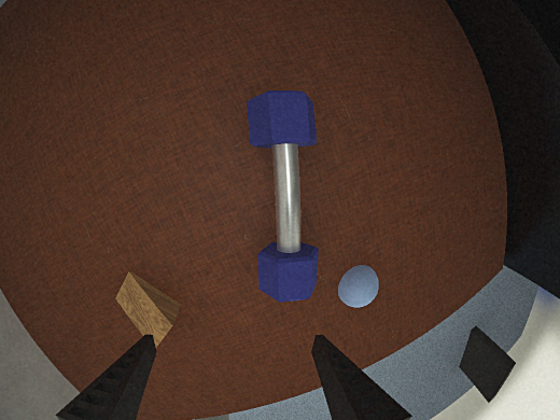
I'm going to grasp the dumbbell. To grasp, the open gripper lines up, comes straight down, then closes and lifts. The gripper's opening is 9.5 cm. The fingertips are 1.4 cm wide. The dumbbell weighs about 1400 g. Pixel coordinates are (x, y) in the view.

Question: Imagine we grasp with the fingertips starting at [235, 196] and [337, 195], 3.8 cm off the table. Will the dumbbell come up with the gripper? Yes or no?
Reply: No
